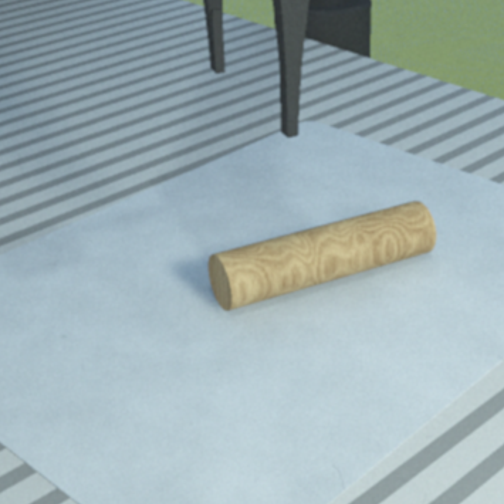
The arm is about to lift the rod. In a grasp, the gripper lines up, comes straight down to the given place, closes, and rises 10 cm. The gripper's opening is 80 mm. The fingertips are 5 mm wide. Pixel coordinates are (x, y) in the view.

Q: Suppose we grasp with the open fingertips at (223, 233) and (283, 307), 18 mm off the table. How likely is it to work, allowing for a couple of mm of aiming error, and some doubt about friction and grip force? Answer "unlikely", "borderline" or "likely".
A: borderline
